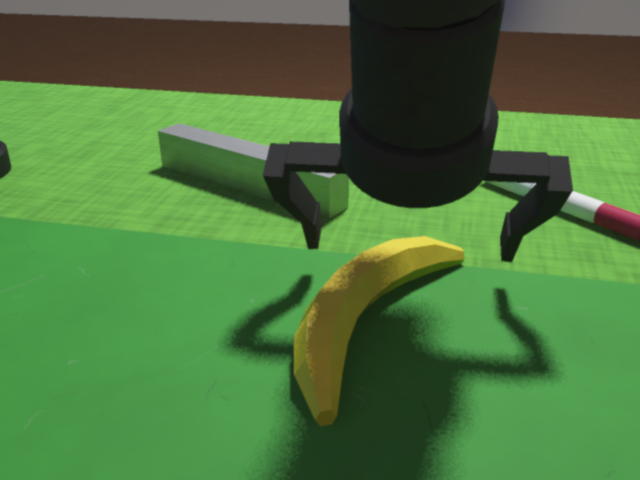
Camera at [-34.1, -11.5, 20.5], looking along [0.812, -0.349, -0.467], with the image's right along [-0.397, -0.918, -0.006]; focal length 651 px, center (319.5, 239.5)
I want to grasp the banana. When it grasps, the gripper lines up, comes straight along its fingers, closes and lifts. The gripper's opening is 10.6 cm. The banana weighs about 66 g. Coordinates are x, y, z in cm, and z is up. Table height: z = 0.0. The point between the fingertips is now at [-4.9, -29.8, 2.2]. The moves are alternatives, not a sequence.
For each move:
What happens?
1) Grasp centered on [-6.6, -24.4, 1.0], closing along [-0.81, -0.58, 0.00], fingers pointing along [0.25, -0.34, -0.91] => It's held firmly, and lifts cleanly.
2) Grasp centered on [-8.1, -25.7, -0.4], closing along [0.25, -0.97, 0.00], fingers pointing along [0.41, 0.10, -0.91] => A finger hits the banana on the way in.
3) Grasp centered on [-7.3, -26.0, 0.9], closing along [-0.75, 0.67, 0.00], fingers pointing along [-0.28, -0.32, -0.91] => A finger hits the banana on the way in.
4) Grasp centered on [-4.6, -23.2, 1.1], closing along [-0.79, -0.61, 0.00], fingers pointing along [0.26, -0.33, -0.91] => It's held firmly, and lifts cleanly.
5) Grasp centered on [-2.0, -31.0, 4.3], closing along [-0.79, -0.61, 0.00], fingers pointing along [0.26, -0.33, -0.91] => The fingers miss it, and close on air.
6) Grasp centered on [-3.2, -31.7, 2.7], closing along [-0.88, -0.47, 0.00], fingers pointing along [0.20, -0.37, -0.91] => The fingers miss it, and close on air.
